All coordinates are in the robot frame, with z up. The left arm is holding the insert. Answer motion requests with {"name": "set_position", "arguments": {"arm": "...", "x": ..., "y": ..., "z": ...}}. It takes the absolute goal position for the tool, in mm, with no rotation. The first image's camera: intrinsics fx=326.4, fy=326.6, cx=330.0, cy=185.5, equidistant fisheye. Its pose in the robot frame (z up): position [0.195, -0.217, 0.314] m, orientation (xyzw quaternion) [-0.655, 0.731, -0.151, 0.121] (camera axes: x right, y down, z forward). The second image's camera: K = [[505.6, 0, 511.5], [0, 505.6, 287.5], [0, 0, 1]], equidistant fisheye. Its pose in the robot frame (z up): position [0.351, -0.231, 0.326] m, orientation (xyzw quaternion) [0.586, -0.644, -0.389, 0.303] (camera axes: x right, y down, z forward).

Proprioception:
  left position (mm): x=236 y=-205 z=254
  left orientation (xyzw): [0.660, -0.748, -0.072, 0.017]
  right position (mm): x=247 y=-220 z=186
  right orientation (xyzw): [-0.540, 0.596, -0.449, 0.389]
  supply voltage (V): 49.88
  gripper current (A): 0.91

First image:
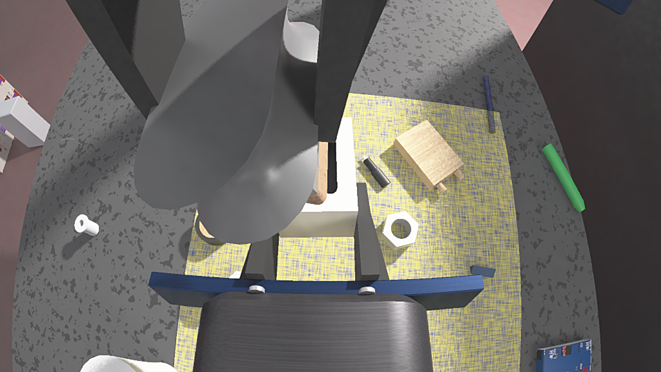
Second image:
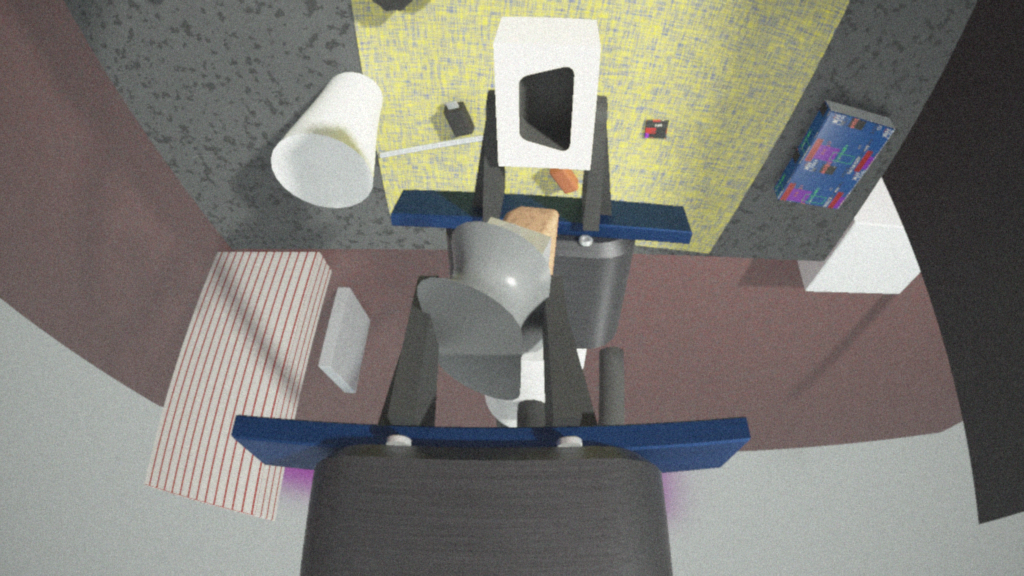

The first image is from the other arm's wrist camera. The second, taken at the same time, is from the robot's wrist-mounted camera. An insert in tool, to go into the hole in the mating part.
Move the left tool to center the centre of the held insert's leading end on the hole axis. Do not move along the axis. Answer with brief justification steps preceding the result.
Now at x=236 y=-205 z=254
Move by x=23 y=-4 z=-4
x: 236 + 23 = 259
y: -205 - 4 = -209
z: 254 - 4 = 250
Answer: {"name": "set_position", "arguments": {"arm": "left", "x": 259, "y": -209, "z": 250}}
